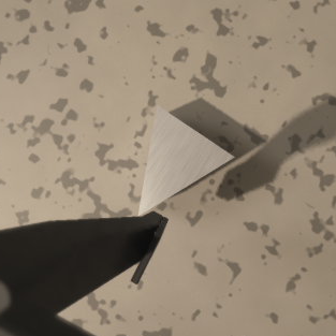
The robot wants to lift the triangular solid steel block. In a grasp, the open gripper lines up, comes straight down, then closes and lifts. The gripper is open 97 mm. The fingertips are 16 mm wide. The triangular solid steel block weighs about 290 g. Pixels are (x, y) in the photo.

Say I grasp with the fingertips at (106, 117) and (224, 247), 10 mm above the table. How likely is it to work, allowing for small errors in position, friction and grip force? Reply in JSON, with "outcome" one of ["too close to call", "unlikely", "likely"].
{"outcome": "too close to call"}
